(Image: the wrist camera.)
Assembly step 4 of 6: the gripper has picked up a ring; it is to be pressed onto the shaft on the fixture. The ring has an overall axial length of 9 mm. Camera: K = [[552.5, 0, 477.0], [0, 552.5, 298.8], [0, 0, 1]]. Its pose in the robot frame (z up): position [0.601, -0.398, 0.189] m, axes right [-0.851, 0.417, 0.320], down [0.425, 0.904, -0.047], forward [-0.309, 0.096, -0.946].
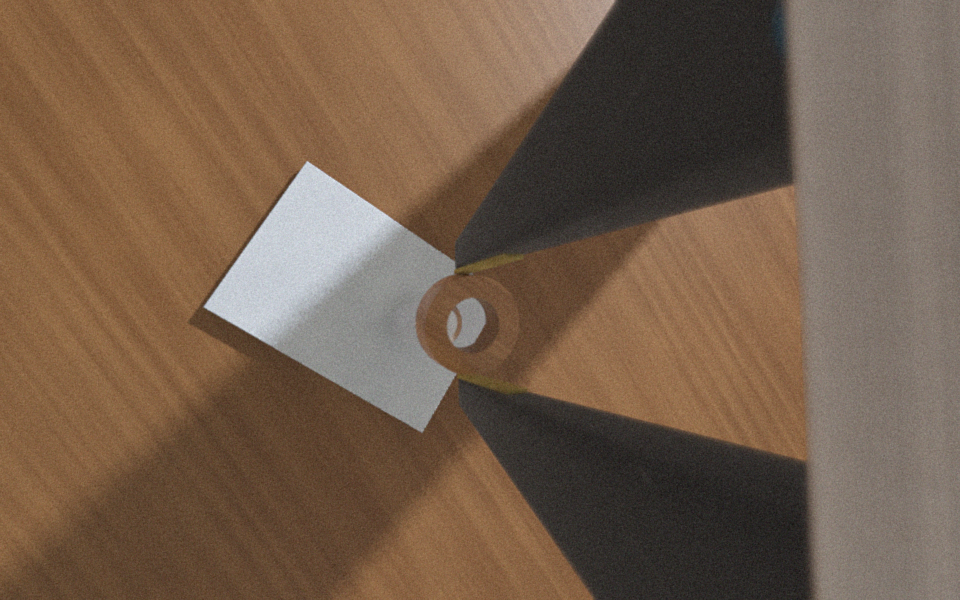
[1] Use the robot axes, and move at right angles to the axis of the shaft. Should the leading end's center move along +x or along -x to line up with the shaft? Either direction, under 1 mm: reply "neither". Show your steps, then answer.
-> Move down in the image ≈ 0.2 mm, along [0.41, 0.91, 0.00]
Move farther from the camera ≈ -5.2 mm, along [-0.91, 0.41, 0.00]
x: 0.2 × 0.41 + -5.2 × -0.91 = 4.8 mm
=> +x
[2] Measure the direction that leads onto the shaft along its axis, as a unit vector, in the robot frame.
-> [0.00, 0.00, -1.00]
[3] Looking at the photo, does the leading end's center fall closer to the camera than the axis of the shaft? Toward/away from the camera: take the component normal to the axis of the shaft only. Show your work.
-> Leading end at (461, 321), shaft at (440, 322)
Gap along the axis ≈ 1.9 mm
Pushed straight on, it lands at (459, 321)
Its miss has a component of 18.6 px farther from the camera
Scale that way ≈ 3.55 px/mm
Offset = 18.6 / 3.55 = 5.2 mm
=> No
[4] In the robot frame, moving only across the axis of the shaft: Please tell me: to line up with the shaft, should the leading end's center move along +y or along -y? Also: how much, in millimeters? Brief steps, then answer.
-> Move down in the image ≈ 0.2 mm, along [0.41, 0.91, 0.00]
Move farther from the camera ≈ -5.2 mm, along [-0.91, 0.41, 0.00]
y: 0.2 × 0.91 + -5.2 × 0.41 = -2.0 mm
=> 2.0 mm -y
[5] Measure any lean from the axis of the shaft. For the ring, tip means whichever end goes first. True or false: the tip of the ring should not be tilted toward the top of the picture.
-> True
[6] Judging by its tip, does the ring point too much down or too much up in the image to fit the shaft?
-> up
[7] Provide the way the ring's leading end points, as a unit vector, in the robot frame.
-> [-0.01, -0.14, -0.99]
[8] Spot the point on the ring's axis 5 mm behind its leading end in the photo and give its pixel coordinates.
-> (467, 323)
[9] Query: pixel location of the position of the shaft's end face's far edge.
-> (457, 322)
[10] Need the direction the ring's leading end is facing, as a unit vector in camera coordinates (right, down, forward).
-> [-0.37, -0.08, 0.93]
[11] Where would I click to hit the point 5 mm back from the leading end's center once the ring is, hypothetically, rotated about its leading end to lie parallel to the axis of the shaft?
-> (466, 321)
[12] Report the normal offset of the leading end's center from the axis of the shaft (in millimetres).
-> 5.3
